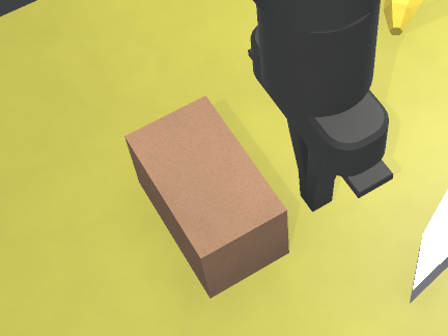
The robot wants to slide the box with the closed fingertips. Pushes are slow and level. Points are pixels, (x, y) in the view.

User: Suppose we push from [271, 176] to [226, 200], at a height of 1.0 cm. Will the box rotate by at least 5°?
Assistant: No
